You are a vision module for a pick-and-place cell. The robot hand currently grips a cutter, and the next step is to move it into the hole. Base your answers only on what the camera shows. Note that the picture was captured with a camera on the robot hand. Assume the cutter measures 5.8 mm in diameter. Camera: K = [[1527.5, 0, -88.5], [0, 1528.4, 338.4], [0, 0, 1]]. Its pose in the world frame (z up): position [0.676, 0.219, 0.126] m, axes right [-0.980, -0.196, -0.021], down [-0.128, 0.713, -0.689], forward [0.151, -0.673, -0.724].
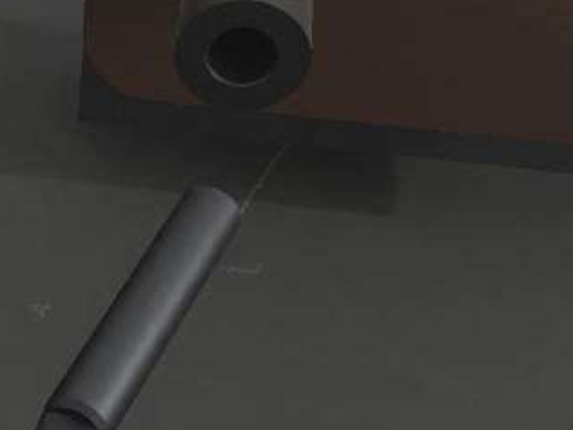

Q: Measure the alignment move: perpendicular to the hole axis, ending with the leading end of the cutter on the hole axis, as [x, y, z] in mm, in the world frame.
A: [-1.3, 0.0, 2.9]
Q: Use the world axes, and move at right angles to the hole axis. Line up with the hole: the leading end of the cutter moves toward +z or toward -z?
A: +z
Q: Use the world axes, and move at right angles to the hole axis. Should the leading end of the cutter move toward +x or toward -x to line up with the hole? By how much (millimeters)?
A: -x, 1.3 mm
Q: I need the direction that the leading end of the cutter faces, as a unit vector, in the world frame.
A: [-0.31, -0.95, 0.01]
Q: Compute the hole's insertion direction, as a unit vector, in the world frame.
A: [0.00, -1.00, 0.00]
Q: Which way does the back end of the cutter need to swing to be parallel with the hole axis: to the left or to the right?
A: Right
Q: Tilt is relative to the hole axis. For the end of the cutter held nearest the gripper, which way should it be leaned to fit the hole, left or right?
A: right
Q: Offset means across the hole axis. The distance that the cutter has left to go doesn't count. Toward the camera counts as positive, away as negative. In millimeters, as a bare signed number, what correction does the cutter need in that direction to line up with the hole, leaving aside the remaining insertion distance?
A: 2.9
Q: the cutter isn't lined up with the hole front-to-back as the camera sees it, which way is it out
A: back, away from the camera
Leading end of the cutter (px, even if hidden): [212, 208]
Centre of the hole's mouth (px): [241, 57]
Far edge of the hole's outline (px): [239, 84]
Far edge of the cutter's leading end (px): [210, 227]
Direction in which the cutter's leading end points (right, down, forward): [0.49, -0.65, 0.58]
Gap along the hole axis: 19.1 mm
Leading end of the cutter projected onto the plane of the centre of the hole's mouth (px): [225, 80]
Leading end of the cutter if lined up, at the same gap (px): [230, 184]
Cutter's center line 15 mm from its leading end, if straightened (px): [201, 326]
